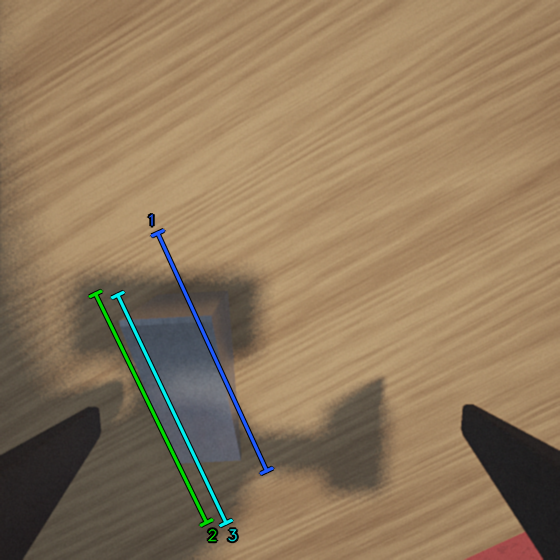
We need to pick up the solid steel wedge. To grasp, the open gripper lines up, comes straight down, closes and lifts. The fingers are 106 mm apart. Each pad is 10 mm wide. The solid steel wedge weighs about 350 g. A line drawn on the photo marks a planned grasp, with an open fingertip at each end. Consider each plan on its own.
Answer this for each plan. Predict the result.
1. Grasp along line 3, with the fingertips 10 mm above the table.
It slips out of the fingers as they lift.
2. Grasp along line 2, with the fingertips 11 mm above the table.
It slips out as the fingers close.
